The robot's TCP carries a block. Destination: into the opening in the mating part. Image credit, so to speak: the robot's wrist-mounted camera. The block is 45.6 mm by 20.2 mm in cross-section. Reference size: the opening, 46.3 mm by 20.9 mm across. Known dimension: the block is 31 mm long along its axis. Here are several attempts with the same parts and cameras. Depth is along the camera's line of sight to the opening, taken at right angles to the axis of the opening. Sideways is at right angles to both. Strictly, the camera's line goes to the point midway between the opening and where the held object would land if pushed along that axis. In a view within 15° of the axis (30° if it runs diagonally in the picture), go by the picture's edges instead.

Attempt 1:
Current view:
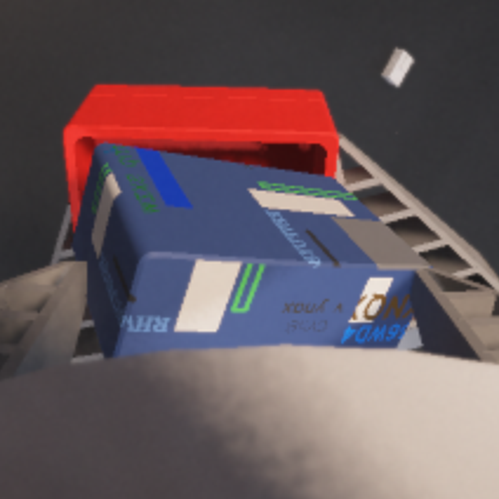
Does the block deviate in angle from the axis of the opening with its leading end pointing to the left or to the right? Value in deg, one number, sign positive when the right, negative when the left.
-22

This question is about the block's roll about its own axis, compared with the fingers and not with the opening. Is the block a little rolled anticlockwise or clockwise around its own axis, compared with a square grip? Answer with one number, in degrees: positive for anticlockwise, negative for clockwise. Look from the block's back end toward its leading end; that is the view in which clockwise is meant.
-18

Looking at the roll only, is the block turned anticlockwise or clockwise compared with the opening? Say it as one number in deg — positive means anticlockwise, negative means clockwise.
-17
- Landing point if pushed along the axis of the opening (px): x=213, y=188

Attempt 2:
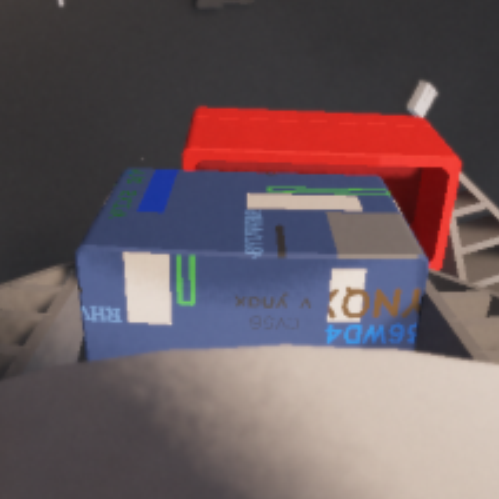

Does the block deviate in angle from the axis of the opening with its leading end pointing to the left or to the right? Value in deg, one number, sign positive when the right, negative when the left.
0

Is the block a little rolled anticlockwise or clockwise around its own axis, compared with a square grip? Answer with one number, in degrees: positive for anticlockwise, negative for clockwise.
0

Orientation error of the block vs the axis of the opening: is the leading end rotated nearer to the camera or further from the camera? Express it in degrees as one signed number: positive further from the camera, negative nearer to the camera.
4

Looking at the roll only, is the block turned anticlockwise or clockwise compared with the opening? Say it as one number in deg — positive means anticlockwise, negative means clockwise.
1
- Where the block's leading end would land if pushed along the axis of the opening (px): x=250, y=217

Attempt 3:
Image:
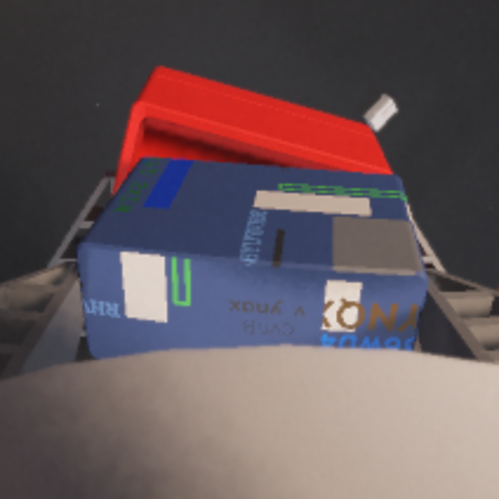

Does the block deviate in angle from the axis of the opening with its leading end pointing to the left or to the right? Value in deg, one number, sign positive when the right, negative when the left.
6

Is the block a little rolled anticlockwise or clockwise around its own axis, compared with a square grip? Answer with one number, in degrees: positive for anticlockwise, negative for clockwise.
0

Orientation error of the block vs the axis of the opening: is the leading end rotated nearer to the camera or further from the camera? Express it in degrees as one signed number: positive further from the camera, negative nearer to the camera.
2

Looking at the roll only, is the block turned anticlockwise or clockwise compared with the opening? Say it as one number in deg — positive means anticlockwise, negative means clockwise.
15
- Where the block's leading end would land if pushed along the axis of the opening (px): x=265, y=194

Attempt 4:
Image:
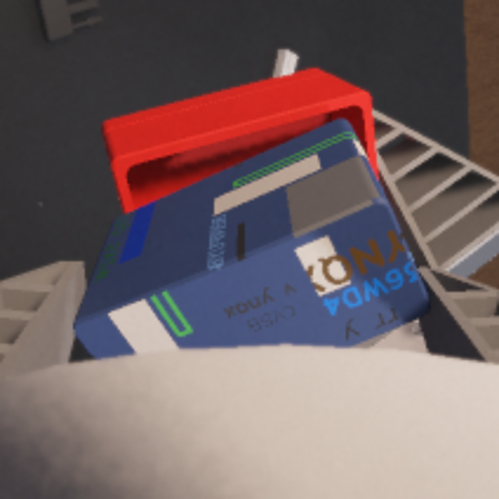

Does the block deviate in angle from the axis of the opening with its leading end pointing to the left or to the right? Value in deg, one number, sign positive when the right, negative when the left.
17

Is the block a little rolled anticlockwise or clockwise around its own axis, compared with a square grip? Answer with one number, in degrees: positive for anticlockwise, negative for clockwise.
27

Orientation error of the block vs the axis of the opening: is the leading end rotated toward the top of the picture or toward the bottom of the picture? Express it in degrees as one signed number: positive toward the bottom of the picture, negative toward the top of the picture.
-2

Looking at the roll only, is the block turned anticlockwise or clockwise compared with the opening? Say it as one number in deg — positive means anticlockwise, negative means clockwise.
16
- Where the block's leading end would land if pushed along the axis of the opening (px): x=236, y=201

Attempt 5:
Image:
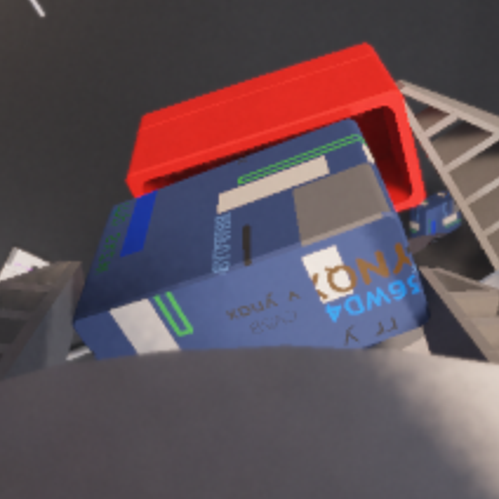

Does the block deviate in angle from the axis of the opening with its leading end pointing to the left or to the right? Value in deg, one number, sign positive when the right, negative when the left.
1

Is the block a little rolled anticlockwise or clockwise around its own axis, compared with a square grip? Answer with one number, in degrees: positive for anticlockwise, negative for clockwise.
24

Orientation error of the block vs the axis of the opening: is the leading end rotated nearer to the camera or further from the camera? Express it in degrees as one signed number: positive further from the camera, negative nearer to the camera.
5

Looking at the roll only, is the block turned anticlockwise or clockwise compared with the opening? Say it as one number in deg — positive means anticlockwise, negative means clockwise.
3
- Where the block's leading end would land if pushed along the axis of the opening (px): x=247, y=200

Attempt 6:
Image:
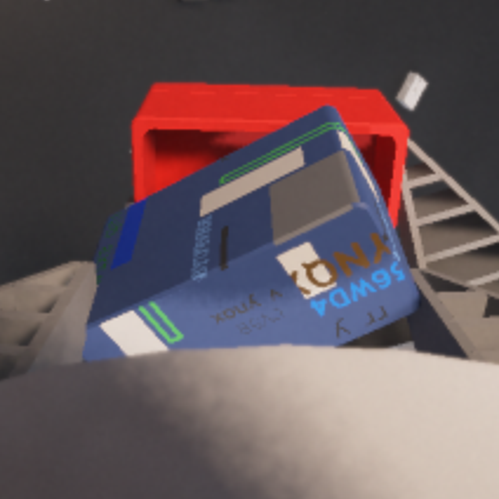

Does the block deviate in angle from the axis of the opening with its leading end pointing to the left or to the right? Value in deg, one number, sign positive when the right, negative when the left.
0

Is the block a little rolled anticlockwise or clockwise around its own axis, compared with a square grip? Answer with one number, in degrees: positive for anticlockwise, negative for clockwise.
32

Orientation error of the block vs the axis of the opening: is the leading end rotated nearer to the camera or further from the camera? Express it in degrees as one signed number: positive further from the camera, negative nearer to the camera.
-5

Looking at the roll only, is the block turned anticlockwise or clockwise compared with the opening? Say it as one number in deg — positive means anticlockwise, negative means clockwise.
32
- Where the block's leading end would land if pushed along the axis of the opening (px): x=240, y=190

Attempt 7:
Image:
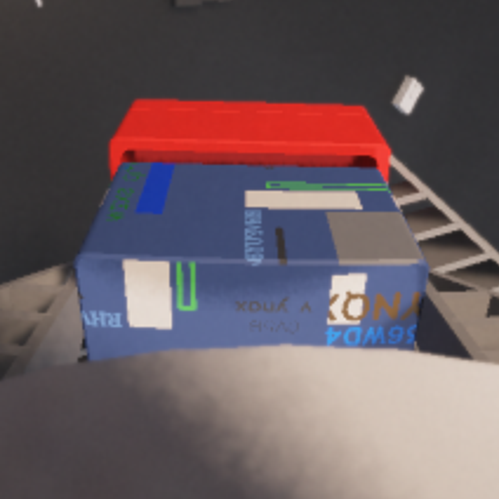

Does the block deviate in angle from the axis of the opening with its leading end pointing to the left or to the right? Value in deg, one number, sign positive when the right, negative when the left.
0

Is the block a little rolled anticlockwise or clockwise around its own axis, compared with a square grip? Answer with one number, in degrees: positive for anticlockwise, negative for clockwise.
0

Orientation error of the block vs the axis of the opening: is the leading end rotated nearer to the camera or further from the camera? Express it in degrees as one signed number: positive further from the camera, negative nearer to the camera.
0

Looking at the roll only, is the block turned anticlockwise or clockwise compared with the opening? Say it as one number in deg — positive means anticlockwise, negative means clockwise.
0
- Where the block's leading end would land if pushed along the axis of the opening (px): x=248, y=206

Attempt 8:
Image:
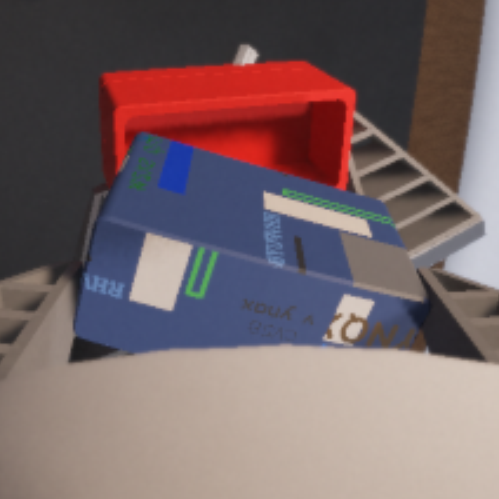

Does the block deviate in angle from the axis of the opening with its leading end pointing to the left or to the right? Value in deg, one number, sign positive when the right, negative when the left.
15

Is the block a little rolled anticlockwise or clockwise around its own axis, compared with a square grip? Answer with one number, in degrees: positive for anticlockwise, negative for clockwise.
-16

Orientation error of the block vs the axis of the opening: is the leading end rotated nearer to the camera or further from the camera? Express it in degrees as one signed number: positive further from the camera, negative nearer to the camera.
13

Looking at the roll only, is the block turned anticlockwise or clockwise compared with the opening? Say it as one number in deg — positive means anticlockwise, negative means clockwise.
-16
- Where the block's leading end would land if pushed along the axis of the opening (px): x=218, y=176
